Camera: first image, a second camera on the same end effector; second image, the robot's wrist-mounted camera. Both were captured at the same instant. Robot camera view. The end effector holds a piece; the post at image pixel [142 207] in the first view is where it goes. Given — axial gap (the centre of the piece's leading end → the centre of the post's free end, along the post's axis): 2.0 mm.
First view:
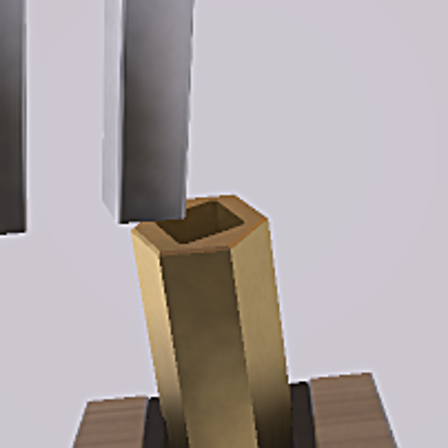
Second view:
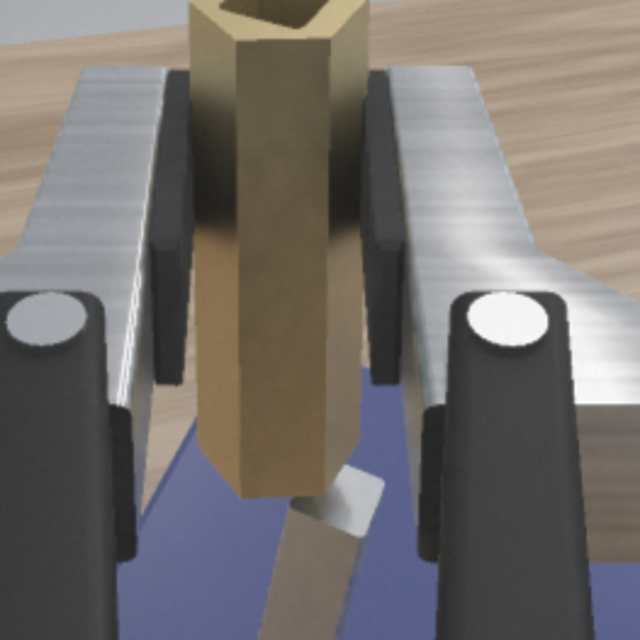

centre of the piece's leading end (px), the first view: (198, 221)
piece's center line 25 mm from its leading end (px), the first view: (231, 444)
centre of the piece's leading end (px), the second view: (279, 446)
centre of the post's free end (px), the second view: (337, 493)
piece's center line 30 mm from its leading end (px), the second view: (279, 127)
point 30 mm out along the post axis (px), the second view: (413, 195)
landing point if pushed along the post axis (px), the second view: (274, 465)
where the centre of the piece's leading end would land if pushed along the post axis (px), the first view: (199, 201)
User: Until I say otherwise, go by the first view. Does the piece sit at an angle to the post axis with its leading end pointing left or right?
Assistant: left
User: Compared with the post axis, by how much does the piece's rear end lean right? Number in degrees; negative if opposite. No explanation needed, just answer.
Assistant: 10
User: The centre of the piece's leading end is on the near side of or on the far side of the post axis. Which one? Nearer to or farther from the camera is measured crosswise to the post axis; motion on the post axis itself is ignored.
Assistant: far side
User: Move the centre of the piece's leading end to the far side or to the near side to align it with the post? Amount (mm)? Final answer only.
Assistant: near side, 2 mm
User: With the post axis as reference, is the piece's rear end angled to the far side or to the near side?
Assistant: far side
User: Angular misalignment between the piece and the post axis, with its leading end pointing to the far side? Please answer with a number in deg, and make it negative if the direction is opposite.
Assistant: -3
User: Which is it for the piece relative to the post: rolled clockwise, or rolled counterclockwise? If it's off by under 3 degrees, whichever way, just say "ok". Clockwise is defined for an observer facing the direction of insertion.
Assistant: clockwise
